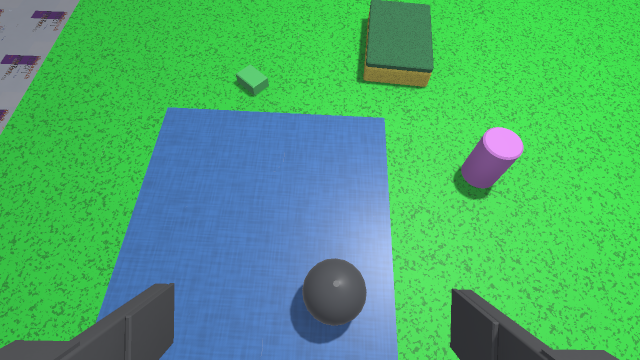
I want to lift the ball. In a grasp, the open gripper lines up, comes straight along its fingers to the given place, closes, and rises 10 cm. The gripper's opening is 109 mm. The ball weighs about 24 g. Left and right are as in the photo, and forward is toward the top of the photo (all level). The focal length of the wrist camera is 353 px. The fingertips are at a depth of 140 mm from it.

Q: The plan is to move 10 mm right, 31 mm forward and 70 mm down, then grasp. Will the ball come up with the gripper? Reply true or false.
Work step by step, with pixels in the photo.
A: Open fingertips: (240, 278) and (418, 282)
Their height above the table: 43 mm
Way in: clear.
The fingers overlap it by 3 mm from their tips.
They meet a corner or a slope.
That's too steep for friction to hold.
Answer: false
